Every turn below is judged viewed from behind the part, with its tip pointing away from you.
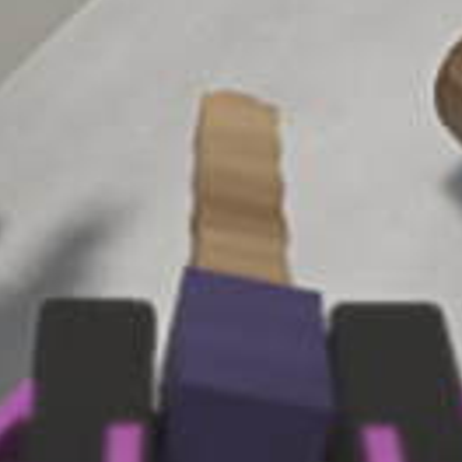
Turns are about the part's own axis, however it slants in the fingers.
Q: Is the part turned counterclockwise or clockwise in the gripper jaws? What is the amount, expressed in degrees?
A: Clockwise, 11 deg
